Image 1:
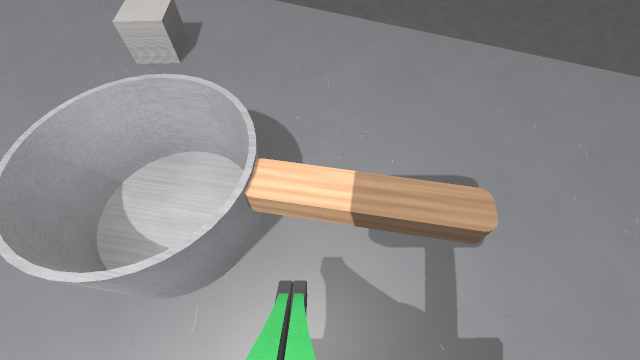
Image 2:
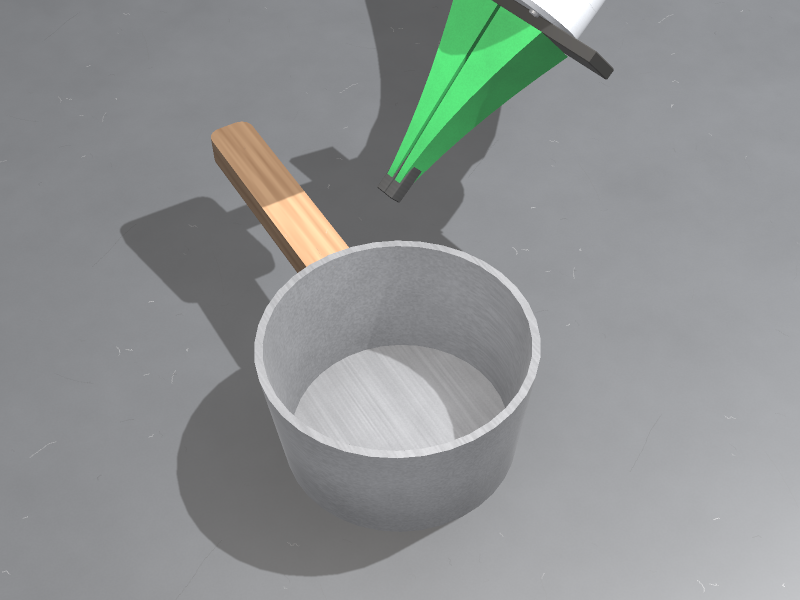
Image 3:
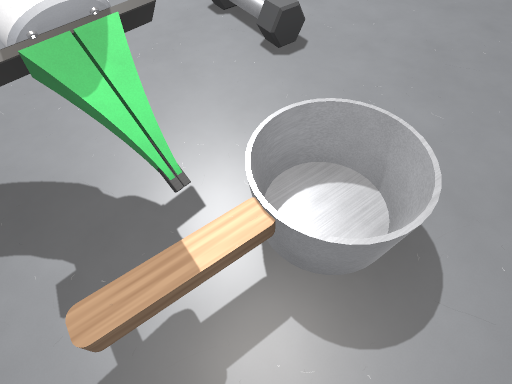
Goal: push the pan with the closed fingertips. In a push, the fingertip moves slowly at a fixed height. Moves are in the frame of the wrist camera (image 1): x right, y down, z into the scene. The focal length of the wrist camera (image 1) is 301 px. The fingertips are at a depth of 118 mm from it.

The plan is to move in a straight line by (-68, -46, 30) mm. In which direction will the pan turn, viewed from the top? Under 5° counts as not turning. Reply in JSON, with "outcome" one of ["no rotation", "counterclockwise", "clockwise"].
{"outcome": "no rotation"}
